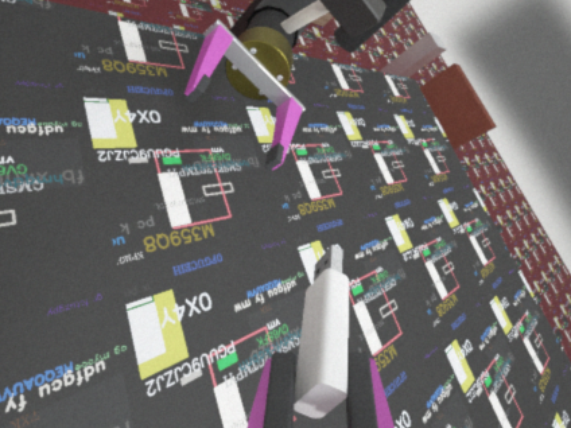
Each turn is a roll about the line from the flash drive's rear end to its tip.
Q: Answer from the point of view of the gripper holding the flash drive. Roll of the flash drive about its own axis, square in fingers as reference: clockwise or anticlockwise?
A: Clockwise
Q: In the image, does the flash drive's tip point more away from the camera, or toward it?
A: Away
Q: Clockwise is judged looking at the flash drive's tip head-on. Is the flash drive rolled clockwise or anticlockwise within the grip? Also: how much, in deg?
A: Anticlockwise, 31°
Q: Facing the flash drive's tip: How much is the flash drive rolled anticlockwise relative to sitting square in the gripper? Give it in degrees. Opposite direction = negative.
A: 31
